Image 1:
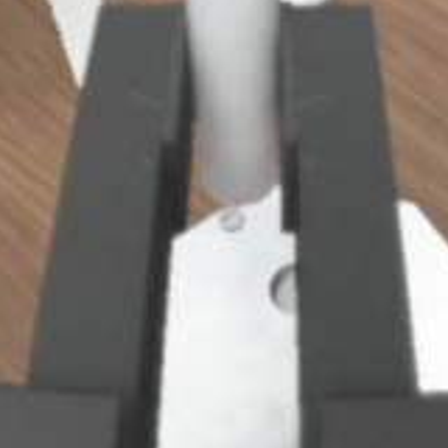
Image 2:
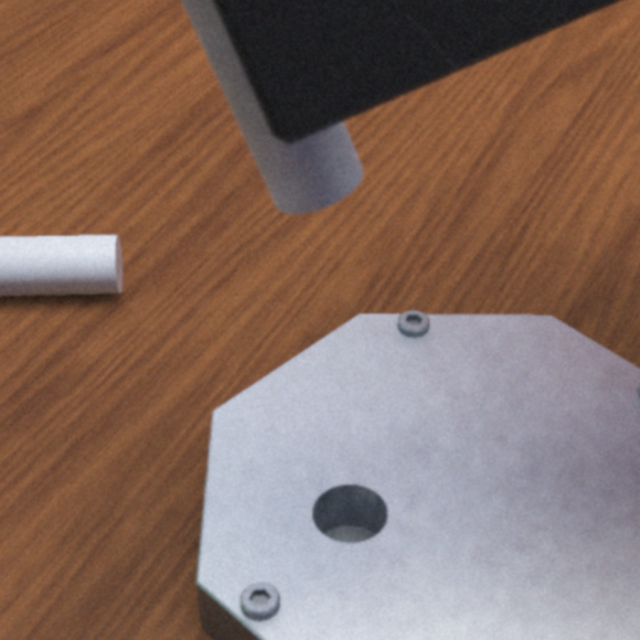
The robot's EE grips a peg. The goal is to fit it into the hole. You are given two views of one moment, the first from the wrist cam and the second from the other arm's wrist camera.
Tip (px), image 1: x=239, y=176
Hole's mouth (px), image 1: x=295, y=289
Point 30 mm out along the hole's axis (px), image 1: x=277, y=262
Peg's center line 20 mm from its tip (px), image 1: x=236, y=96
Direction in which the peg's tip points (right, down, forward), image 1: [0.00, 0.75, 0.67]
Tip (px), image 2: x=318, y=185
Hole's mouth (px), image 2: x=350, y=513
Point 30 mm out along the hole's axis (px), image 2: x=353, y=395
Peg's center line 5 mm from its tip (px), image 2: x=305, y=155
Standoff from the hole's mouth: 72.5 mm
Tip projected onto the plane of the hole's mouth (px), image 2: x=319, y=518
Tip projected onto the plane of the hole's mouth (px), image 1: x=295, y=267
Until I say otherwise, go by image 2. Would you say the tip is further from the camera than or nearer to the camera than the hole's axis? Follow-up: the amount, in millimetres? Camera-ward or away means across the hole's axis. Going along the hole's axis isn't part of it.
1.3 mm nearer
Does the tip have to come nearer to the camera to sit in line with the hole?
No
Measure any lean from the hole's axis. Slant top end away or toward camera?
toward
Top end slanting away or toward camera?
away
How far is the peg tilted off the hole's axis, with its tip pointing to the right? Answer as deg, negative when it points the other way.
21
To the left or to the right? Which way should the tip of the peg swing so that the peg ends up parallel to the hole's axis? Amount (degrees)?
21° left
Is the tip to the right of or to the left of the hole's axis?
Left
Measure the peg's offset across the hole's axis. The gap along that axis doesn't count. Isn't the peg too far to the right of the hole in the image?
No
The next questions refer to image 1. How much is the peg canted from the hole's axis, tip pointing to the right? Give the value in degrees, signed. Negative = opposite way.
-9
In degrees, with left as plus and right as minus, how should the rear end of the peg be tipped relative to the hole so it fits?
+9°
